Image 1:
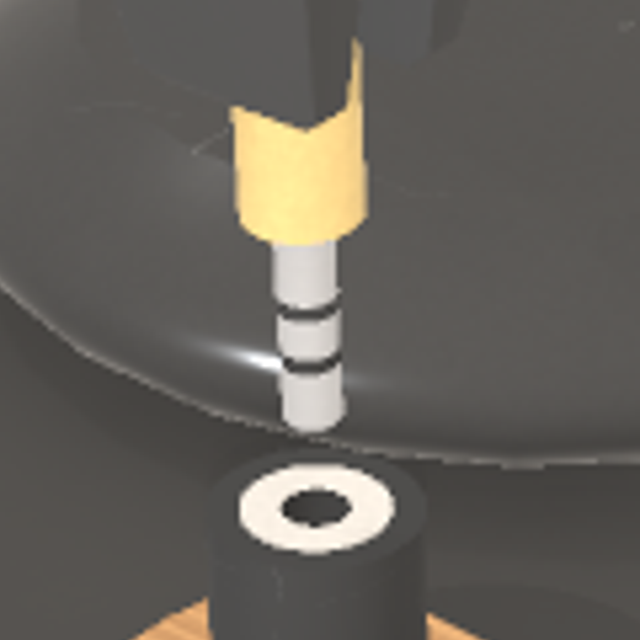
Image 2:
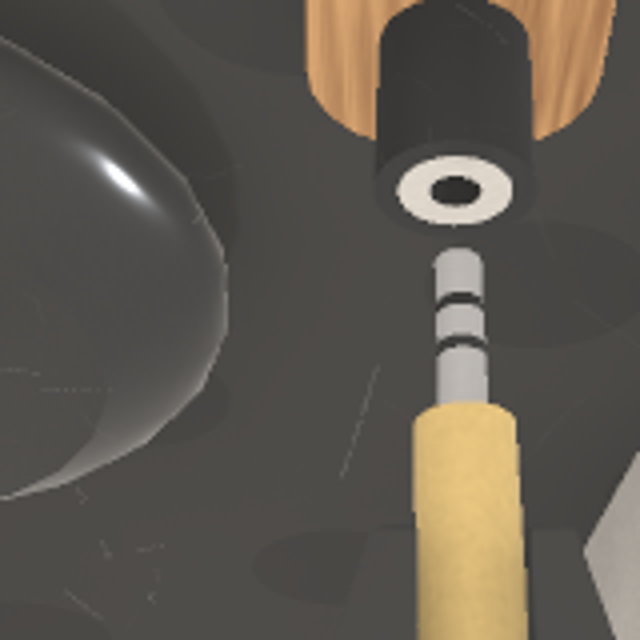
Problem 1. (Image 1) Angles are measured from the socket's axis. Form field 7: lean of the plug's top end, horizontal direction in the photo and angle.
Left, 2°
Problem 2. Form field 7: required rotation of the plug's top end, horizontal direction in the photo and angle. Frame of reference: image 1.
Right, 2°
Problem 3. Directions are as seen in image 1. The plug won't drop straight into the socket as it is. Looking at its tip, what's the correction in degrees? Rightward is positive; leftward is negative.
-2°
